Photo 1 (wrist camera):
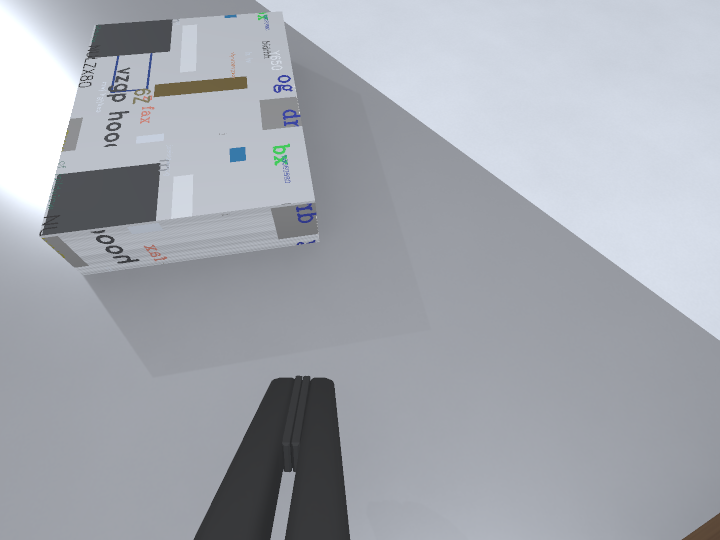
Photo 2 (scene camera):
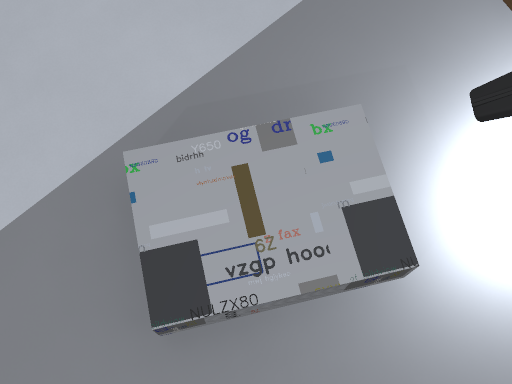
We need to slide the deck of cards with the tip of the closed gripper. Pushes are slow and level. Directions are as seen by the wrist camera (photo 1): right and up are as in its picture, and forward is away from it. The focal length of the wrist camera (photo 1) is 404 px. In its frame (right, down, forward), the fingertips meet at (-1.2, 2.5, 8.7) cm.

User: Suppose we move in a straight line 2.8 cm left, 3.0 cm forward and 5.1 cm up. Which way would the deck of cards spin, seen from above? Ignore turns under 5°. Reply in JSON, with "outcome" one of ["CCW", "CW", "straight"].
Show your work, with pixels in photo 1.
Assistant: The push goes from (303, 387) to (220, 182).
In photo 1, it goes mostly up.
The center of mass is at (197, 123). Projected to the push's height, it's at (192, 112).
The push's line passes through the center of mass.
Pushing up, through the center of mass, slides it with almost no turn.
Answer: {"outcome": "straight"}
